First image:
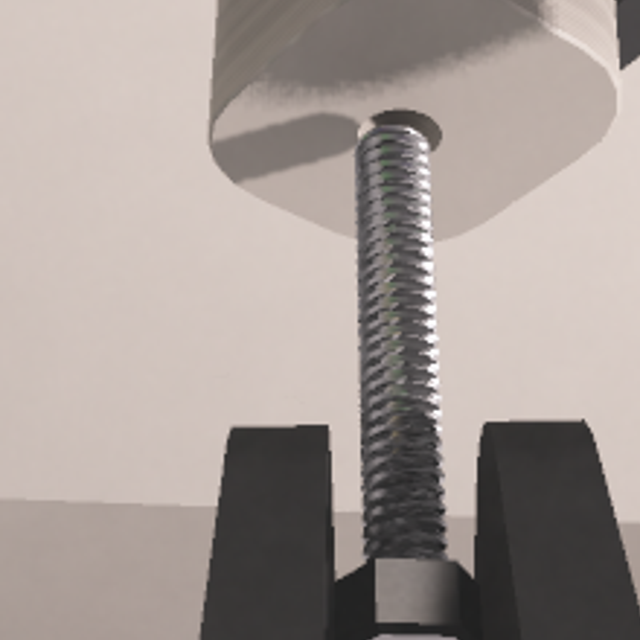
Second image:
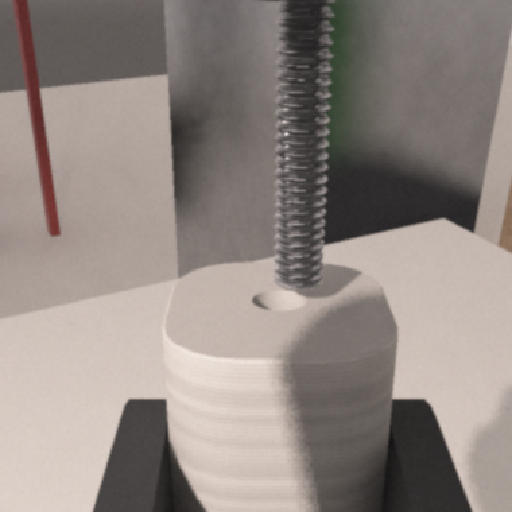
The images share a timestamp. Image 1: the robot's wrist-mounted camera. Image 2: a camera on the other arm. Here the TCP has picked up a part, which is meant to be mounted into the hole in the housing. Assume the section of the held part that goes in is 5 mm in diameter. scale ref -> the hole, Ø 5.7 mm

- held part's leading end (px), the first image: [391, 146]
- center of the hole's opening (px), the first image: [400, 136]
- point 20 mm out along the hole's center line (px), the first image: [399, 395]
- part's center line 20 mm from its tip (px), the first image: [400, 409]
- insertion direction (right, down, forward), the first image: [0.02, -0.89, 0.46]
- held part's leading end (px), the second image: [297, 281]
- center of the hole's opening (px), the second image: [279, 300]
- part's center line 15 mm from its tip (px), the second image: [302, 126]
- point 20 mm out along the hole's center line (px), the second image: [282, 93]
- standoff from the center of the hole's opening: 2.5 mm
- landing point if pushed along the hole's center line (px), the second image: [297, 305]
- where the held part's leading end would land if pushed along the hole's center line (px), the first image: [391, 115]
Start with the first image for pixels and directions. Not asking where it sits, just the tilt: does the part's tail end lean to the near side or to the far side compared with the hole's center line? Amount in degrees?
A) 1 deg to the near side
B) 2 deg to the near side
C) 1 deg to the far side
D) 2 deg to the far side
B
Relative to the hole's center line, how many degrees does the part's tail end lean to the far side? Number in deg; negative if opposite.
-2
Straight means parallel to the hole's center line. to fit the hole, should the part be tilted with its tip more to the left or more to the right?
right
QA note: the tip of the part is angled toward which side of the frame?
Left
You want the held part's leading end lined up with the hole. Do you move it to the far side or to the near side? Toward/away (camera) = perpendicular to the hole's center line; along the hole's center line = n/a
far side
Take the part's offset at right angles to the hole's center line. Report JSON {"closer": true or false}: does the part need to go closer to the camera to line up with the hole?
{"closer": false}
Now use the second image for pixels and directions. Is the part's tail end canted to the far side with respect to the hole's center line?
no
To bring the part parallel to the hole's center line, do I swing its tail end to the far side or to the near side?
far side
